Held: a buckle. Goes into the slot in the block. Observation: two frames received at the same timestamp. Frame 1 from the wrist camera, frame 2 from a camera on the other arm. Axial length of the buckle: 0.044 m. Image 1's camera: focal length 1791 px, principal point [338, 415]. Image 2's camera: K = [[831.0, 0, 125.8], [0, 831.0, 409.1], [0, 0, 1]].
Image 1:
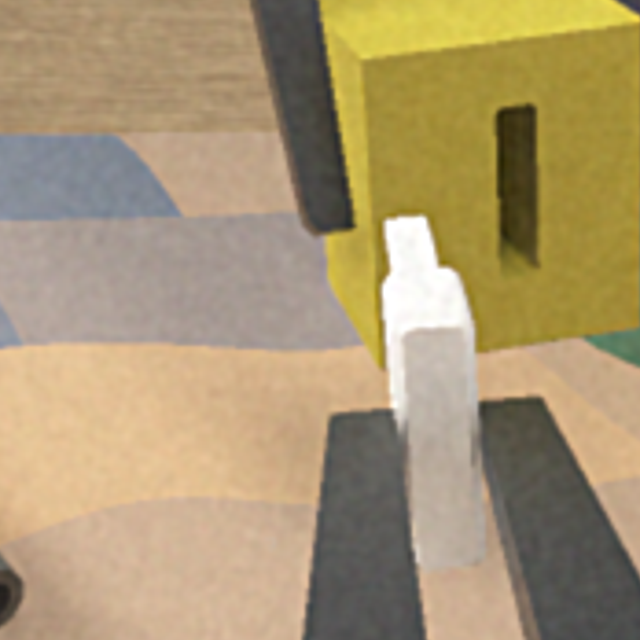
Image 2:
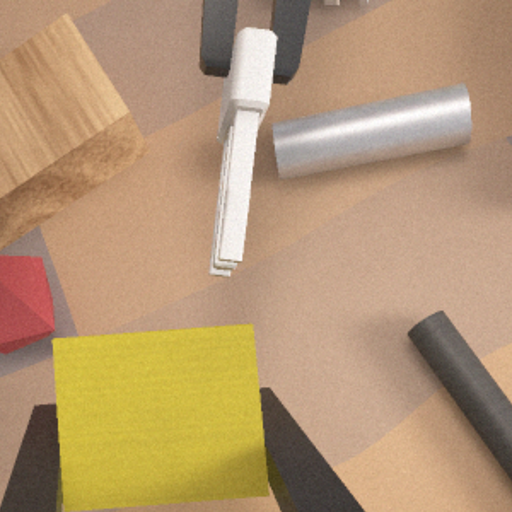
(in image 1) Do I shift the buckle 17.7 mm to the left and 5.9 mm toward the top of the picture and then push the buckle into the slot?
No. That move goes the wrong way. Tilt the buckle's rear end 11.5° to the right and 5.0° toward the bottom of the picture, pivoting on its tip. Move the buckle 17.7 mm to the right and 5.9 mm toward the top of the picture. Then slide it straight in.
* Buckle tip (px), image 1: [411, 302]
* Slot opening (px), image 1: [517, 193]
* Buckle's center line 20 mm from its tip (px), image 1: [423, 361]
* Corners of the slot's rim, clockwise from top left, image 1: [494, 108], [536, 102], [540, 275], [499, 281]
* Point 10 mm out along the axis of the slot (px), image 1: [544, 221]
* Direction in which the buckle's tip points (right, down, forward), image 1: [-0.02, -0.37, 0.93]
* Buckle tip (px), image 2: [224, 268]
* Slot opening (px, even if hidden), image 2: [142, 351]
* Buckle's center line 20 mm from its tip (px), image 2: [235, 170]
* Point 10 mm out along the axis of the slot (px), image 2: [138, 301]
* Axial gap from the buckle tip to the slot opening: 16.5 mm
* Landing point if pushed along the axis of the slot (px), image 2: [231, 348]
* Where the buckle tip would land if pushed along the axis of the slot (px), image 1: [376, 250]
